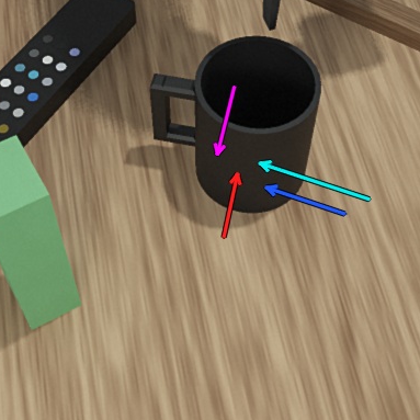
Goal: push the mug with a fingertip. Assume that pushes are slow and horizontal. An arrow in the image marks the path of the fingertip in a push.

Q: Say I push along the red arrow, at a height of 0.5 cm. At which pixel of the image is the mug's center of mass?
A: (243, 131)

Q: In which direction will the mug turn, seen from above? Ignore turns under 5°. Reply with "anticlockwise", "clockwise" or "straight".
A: straight
